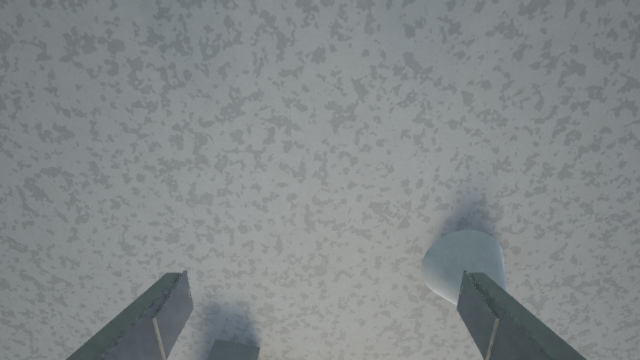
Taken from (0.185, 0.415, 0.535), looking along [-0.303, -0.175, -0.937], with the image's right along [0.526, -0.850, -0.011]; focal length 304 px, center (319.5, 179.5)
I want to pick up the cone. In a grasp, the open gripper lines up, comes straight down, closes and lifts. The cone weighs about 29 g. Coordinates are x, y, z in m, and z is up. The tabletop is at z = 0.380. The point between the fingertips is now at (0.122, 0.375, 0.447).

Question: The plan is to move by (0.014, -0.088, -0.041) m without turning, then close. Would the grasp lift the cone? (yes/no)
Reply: yes
